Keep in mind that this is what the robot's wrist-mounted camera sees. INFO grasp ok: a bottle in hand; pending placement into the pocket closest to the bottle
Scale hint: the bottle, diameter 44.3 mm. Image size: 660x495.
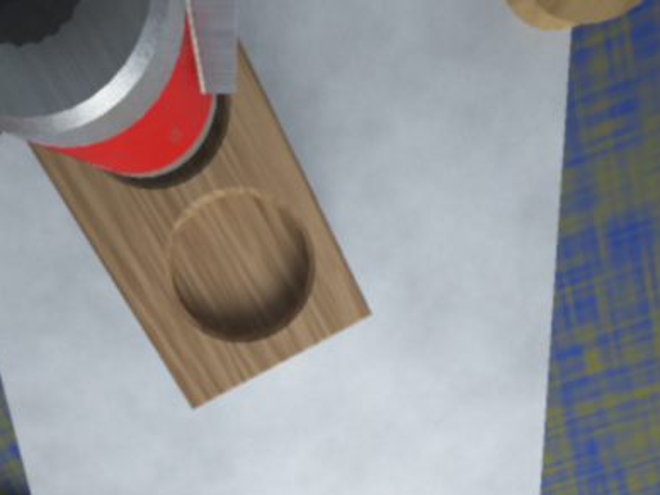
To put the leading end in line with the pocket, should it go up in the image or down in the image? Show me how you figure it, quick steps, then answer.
Leading end at [137, 91], pocket at [148, 100]
Gap along the axis ≈ 27.6 mm
Pushed straight in, it lands at [155, 112]
Its miss has a component of 11.6 px down in the image
Scale that way ≈ 3.46 px/mm
Offset = 11.6 / 3.46 = 3.4 mm
So: up

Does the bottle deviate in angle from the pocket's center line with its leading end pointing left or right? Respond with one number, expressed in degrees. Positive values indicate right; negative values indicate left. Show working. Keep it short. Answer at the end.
Leading end at [137, 91]
50 mm back along its center line: [77, 27]
If it were straight, that would be at [79, 26]
The difference has a component of 2.3 px left
At about 5.35 px/mm, that's 2.3 / 5.35 = 0.4 mm
Its back end leans asin(0.4 / 50) = 0° that way
So: 0

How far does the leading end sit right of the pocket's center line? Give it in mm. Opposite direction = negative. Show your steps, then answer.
Leading end at [137, 91], pocket at [148, 100]
Gap along the axis ≈ 27.6 mm
Pushed straight in, it lands at [155, 112]
Its miss has a component of 6.6 px right
Scale that way ≈ 3.08 px/mm
Offset = 6.6 / 3.08 = 2.1 mm
So: 2.1

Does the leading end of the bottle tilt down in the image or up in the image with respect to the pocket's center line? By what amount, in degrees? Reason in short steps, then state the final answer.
Leading end at [137, 91]
50 mm back along its center line: [77, 27]
If it were straight, that would be at [79, 26]
The difference has a component of 1.2 px down in the image
At about 6.26 px/mm, that's 1.2 / 6.26 = 0.2 mm
Its back end leans asin(0.2 / 50) = 0° that way
So: 0 degrees

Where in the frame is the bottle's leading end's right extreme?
[209, 91]

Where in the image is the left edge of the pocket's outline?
[71, 100]

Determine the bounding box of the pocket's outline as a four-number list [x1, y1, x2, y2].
[70, 10, 224, 182]

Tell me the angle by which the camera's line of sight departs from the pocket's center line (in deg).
15

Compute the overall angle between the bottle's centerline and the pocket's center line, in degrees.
1
